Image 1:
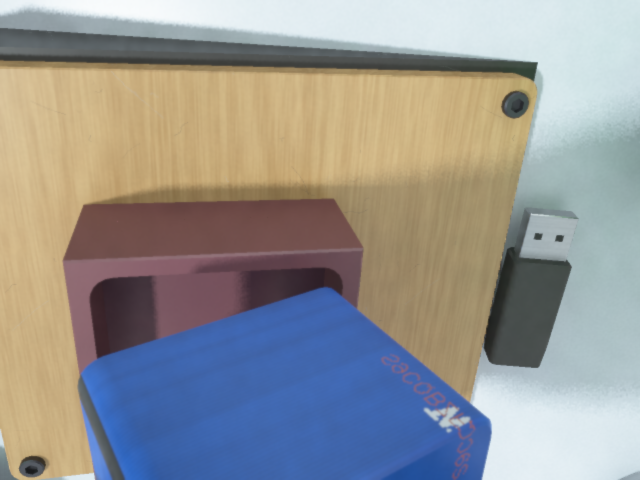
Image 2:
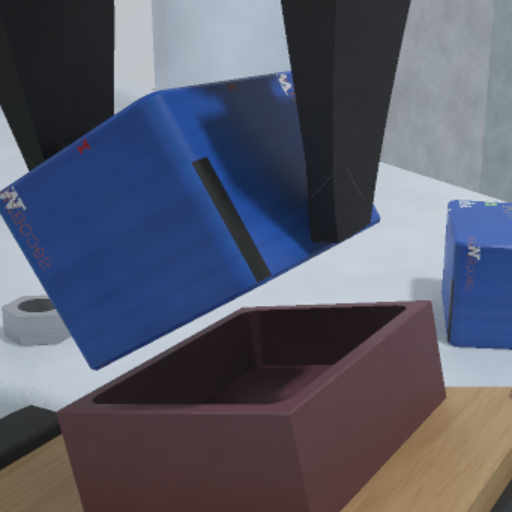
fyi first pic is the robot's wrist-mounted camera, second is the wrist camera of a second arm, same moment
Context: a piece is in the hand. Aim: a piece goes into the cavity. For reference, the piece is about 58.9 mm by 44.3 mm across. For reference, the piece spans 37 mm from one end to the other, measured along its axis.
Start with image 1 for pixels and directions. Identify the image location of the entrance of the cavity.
(223,403)

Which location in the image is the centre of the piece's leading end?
(227,453)

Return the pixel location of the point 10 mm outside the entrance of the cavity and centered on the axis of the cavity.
(227,440)

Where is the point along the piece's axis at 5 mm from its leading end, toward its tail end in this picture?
(240,472)

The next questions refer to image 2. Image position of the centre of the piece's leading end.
(249,290)

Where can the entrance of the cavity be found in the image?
(261,349)

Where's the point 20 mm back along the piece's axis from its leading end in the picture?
(201,204)

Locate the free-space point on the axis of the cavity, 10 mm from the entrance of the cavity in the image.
(251,304)

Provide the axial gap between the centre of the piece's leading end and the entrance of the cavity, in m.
0.0131 m

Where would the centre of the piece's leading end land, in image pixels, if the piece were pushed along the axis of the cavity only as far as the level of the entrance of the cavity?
(261,349)

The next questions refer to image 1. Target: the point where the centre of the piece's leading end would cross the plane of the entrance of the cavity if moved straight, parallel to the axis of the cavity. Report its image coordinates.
(223,403)

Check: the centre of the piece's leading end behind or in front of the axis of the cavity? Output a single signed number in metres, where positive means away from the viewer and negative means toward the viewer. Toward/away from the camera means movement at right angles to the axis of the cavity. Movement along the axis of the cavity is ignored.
0.0000

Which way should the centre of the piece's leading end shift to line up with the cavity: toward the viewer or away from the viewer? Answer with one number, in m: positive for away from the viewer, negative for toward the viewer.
0.0000

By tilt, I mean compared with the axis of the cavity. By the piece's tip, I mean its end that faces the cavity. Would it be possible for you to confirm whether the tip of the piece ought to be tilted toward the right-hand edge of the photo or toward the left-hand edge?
It ought to be tilted toward the right-hand edge.

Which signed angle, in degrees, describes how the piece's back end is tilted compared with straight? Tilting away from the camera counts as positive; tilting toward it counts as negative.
+1.5°

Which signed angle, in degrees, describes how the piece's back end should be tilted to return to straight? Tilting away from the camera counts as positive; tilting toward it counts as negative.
-1.5°

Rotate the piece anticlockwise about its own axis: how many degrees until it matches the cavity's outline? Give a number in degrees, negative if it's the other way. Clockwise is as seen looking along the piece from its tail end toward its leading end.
-2.1

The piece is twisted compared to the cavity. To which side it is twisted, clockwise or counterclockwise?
Counterclockwise
